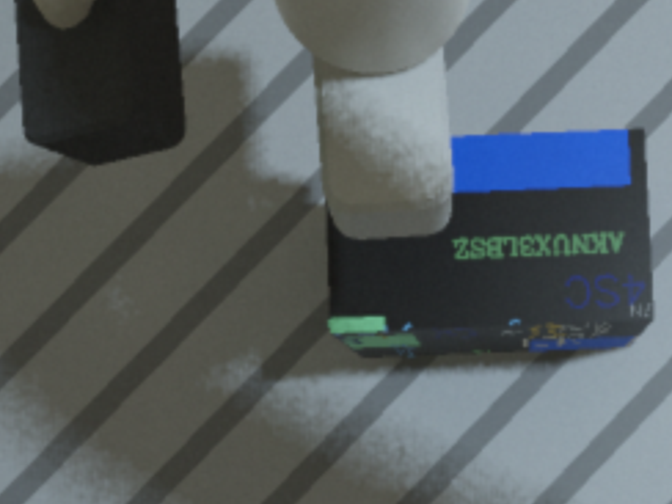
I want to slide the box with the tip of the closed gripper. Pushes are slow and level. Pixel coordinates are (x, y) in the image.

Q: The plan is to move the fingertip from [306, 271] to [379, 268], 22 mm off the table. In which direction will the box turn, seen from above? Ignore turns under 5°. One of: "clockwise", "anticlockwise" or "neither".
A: neither
